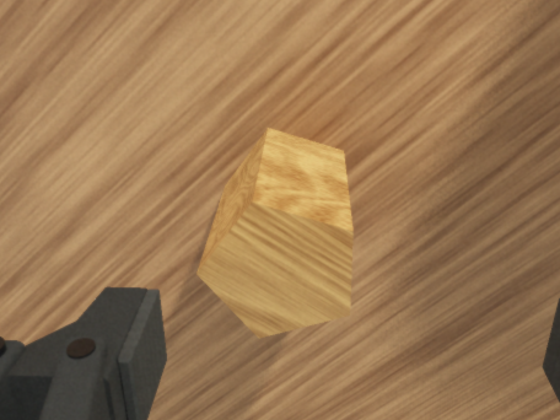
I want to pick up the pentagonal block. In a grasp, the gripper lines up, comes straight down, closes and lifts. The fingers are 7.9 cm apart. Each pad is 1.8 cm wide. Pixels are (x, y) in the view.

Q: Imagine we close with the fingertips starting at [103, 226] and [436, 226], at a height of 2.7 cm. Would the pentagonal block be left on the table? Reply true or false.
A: false
